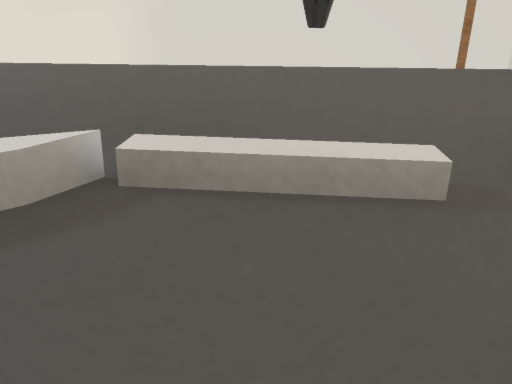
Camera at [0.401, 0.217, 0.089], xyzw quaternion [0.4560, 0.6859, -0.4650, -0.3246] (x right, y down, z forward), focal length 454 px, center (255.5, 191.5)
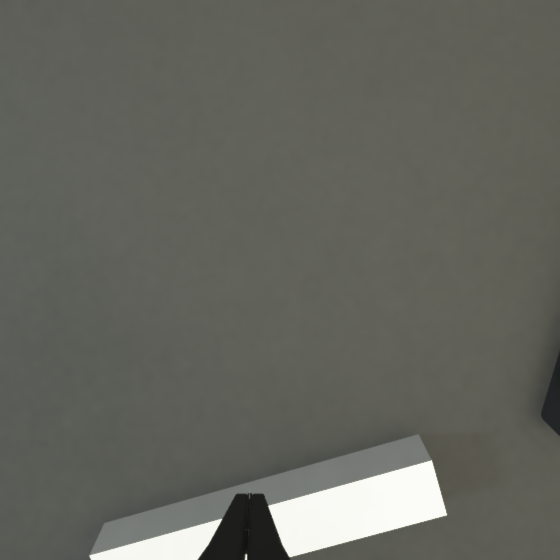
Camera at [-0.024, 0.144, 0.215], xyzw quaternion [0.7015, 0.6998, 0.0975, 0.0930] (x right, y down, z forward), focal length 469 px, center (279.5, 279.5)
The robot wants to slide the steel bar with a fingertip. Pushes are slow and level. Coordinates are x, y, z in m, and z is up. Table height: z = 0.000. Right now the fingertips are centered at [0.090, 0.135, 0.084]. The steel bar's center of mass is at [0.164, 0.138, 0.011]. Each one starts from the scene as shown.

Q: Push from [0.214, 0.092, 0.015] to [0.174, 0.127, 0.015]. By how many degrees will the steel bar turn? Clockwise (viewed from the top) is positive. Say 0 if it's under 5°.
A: 11

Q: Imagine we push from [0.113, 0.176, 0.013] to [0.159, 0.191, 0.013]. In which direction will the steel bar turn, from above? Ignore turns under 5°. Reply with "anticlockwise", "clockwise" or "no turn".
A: clockwise

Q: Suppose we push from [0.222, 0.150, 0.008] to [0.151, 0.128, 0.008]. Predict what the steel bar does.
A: It slides, and turns clockwise by about 20° (seen from above).

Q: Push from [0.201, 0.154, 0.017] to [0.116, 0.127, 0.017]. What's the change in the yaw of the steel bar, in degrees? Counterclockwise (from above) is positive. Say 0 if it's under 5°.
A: 25

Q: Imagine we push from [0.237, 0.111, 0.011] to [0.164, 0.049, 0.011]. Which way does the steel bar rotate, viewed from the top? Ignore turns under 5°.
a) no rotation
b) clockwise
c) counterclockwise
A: b

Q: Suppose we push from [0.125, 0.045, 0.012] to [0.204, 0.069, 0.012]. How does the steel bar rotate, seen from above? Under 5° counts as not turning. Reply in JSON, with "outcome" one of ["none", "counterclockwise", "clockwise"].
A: {"outcome": "counterclockwise"}

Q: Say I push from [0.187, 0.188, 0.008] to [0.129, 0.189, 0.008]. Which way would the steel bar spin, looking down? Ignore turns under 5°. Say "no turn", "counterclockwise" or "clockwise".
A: counterclockwise

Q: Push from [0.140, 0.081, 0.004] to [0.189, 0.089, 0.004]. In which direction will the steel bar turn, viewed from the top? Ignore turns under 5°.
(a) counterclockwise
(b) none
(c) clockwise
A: a

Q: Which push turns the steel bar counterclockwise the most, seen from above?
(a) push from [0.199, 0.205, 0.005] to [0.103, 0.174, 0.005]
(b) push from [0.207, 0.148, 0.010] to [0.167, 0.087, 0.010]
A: (a)
